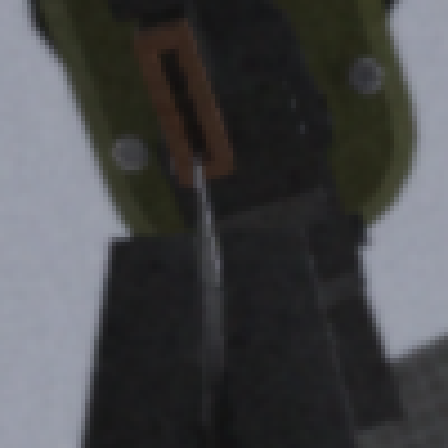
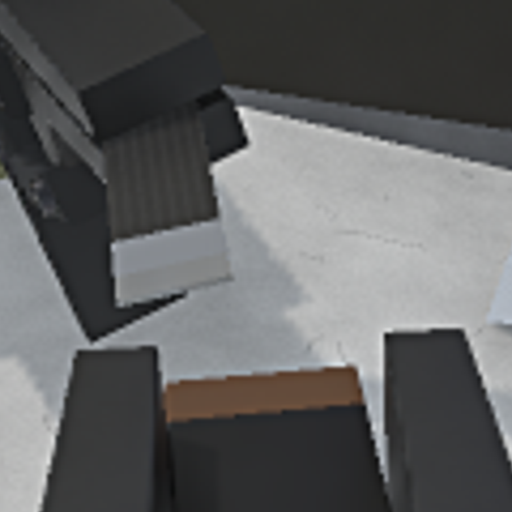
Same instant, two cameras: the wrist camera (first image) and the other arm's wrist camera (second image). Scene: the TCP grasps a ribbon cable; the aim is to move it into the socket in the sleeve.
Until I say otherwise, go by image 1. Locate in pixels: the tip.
[205, 211]

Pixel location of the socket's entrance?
[184, 107]

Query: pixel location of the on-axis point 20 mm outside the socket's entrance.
[185, 154]

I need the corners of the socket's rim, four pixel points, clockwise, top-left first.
[156, 54], [174, 48], [211, 159], [194, 164]

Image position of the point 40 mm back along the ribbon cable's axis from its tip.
[215, 385]

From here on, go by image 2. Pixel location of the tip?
[175, 291]

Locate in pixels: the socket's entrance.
[262, 402]

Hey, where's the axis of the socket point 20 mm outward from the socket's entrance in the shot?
[242, 268]

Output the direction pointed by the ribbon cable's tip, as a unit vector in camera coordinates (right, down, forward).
[0.18, 0.57, -0.80]

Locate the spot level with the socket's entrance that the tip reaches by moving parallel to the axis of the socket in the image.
[186, 411]

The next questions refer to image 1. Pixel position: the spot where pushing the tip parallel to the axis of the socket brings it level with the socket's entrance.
[202, 165]

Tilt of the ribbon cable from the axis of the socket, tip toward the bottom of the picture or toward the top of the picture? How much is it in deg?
Up, 2°

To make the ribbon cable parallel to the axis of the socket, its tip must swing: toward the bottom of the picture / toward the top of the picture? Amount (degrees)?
Down, 2°

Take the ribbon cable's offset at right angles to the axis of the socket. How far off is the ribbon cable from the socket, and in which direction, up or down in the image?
5.3 mm down

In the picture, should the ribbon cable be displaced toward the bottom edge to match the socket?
No

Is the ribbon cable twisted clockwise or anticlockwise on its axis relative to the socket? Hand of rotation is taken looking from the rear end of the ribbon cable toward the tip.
Clockwise

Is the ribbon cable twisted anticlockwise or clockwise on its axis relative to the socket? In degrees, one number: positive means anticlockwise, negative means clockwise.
-8

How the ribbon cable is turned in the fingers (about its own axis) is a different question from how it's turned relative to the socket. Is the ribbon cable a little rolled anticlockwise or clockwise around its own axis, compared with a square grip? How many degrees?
Anticlockwise, 7°
